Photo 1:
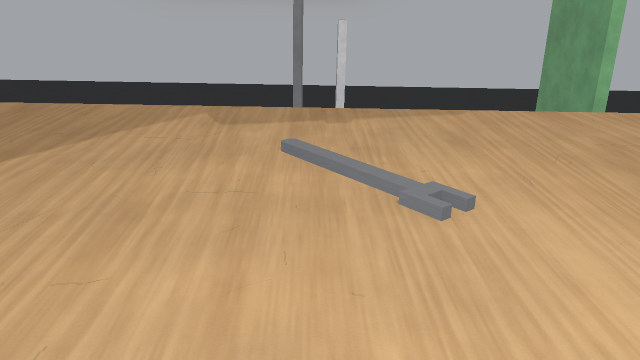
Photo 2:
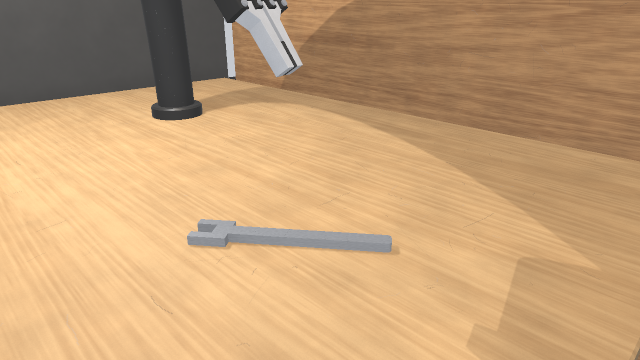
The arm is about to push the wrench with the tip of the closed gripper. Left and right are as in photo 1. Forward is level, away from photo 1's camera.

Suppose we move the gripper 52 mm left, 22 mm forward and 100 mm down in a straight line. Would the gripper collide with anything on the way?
No
